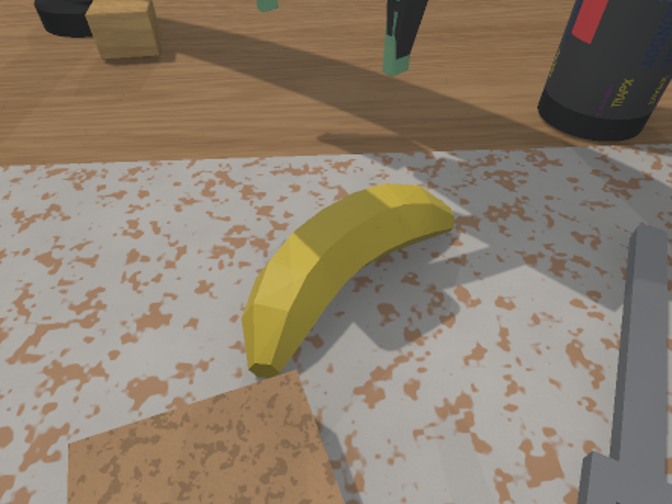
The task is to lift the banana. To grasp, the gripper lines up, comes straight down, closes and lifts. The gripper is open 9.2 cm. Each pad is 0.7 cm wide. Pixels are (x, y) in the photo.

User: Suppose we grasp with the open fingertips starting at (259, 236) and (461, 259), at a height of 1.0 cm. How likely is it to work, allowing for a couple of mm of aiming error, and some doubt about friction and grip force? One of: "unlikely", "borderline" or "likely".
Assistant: likely
